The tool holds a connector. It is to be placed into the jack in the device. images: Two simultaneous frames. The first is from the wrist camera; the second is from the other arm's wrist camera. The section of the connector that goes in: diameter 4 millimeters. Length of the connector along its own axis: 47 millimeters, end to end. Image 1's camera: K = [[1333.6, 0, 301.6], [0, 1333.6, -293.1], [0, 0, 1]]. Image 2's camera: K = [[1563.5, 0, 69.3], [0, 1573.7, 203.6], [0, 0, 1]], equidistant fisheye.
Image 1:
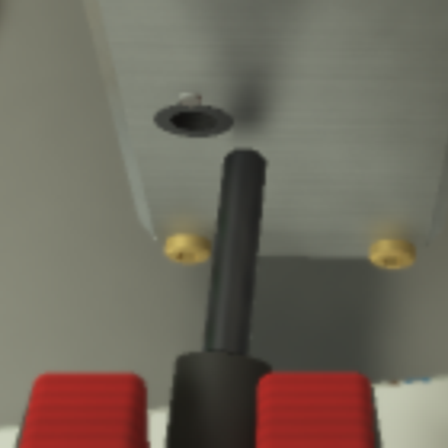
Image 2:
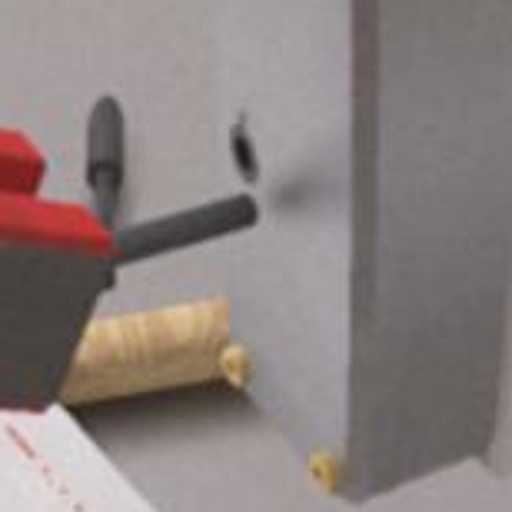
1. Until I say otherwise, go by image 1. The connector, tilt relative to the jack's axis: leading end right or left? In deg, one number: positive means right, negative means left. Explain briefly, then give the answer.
Leading end at [246, 153]
20 mm back along its center line: [221, 391]
If it were straight, that would be at [233, 390]
The difference has a component of 12.4 px left
At about 12.09 px/mm, that's 12.4 / 12.09 = 1.0 mm
Its back end leans asin(1.0 / 20) = 3° that way, so its leading end points right
Answer: 3
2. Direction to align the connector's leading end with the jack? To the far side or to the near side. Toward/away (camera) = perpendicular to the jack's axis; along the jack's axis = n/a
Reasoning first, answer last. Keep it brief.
Image 1: leading end at [246, 153], jack at [193, 120]
Image 2: leading end at [253, 208], jack at [243, 154]
Let g be the gap along the axis, d the offset away from image 1's camera, and s the offset to the right in image 1
s ≈ 5.0 mm
In image 1 it looks 2.6 mm out along the axis: 0.92 g + 0.4 d - 0.01 s = 2.6
In image 2 it looks 6.0 mm across the axis (down is positive): 0.78 d + 0.62 s = 6.0
Solving: g = 1.3 mm, d = 3.7 mm
Answer: Near side
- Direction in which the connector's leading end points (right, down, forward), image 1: [0.08, -0.77, 0.63]
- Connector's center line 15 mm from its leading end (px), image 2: [128, 245]
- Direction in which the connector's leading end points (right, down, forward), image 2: [0.94, -0.27, 0.21]
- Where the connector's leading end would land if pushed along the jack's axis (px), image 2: [264, 204]
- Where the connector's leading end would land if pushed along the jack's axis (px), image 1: [246, 140]
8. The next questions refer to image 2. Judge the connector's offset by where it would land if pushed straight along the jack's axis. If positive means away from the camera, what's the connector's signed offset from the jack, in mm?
-1.5 mm
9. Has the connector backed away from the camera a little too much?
No
